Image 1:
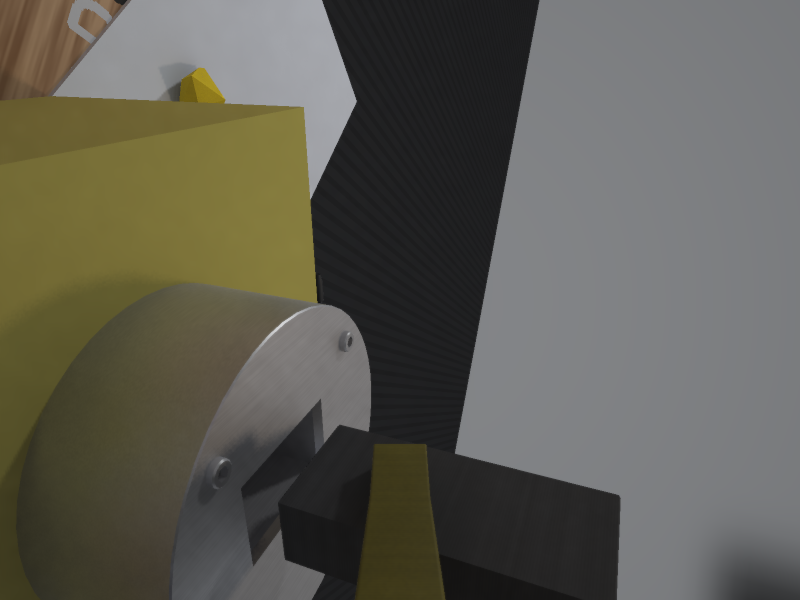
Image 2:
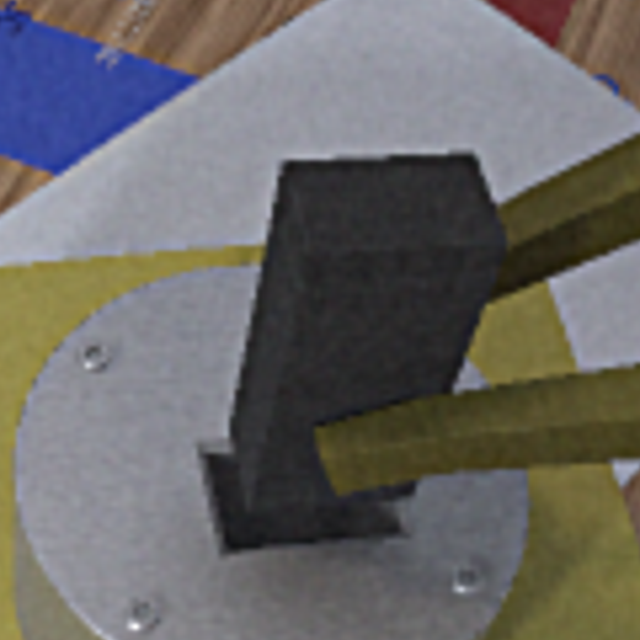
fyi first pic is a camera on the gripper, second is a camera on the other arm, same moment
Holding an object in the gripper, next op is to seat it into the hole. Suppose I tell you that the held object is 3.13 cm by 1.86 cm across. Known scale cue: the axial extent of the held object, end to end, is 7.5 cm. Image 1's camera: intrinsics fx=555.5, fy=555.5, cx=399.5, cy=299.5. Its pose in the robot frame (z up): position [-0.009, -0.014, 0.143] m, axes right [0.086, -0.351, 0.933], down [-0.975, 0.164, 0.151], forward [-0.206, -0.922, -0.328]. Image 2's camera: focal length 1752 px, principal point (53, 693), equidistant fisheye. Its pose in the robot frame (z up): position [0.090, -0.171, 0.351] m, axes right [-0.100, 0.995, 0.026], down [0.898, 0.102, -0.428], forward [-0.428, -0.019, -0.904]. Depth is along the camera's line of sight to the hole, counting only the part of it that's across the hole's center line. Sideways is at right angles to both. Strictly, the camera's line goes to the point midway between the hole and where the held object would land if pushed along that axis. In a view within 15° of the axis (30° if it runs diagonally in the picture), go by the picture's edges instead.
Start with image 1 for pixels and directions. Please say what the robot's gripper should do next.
It's lined up and straight, so guide it straight in.
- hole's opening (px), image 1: (289, 476)
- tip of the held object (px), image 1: (312, 487)
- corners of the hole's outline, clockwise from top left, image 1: (318, 407), (322, 466), (256, 554), (246, 489)
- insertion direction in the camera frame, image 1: [-0.93, -0.15, 0.33]
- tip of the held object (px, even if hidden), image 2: (319, 465)
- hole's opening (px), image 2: (306, 488)
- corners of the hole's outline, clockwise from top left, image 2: (206, 448), (379, 432), (406, 528), (228, 546)
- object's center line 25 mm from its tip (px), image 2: (342, 387)
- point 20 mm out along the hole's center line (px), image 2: (322, 429)
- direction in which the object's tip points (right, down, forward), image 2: [-0.03, 0.43, 0.90]
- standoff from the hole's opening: 7.8 mm
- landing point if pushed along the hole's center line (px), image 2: (313, 487)
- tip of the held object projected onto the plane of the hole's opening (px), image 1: (286, 479)
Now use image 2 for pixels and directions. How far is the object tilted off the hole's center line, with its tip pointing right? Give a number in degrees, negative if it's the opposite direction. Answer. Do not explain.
0
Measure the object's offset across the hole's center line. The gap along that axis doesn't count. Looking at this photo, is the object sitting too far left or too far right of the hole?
It's sitting too far right.
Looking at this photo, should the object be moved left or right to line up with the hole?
It should be moved left.
